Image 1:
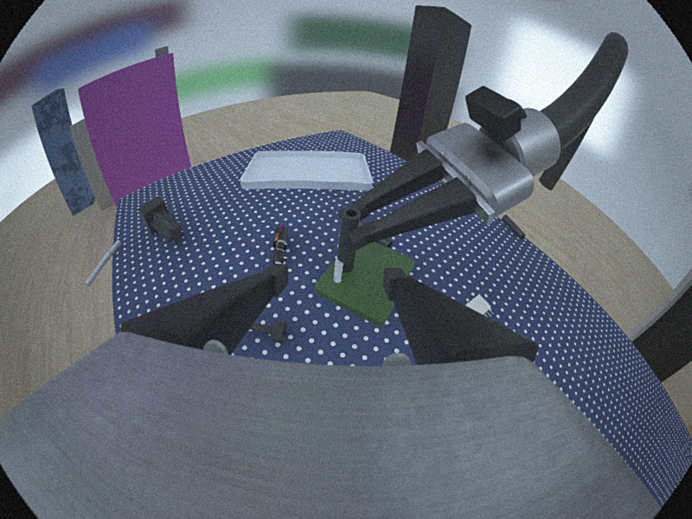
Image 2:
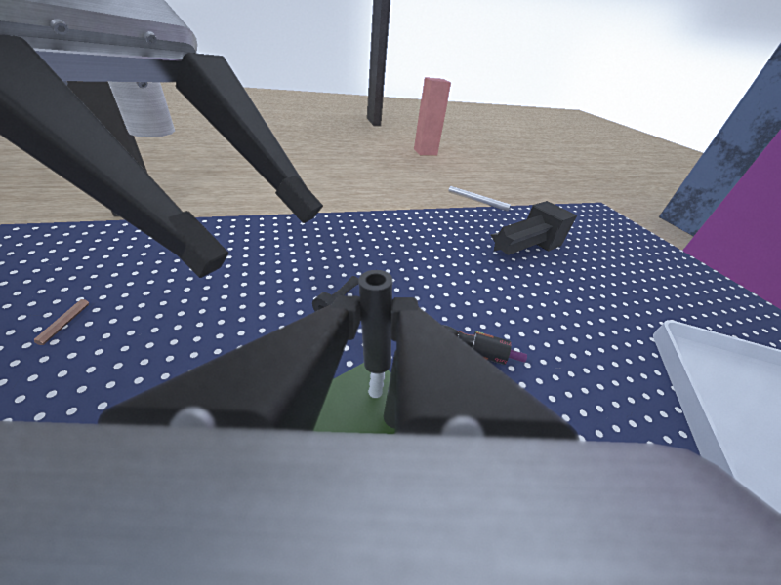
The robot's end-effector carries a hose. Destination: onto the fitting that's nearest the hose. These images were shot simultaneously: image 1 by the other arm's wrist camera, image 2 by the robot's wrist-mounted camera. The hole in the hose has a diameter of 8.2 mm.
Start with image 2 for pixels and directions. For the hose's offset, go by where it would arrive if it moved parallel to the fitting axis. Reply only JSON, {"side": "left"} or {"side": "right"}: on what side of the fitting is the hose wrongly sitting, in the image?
{"side": "left"}

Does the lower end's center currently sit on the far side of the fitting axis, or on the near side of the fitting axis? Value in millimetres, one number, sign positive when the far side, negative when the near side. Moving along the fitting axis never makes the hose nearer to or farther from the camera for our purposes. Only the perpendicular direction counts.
-4

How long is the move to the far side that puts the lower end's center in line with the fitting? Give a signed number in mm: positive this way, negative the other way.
+4

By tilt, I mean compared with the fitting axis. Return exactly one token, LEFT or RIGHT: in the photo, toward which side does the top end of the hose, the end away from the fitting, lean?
LEFT

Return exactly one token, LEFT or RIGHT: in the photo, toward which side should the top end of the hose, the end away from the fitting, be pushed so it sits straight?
RIGHT
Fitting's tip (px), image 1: [339, 259]
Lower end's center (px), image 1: [344, 256]
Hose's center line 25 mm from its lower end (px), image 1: [347, 237]
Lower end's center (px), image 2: [377, 363]
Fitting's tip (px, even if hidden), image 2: [379, 360]
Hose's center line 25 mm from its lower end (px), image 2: [376, 326]
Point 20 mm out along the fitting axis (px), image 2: [383, 333]
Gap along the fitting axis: 3 mm
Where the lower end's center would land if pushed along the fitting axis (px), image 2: [377, 366]
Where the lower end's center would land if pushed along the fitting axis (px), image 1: [344, 259]

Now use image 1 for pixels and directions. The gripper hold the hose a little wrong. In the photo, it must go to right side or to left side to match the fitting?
Left side

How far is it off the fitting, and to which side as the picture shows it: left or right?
4 mm to the right
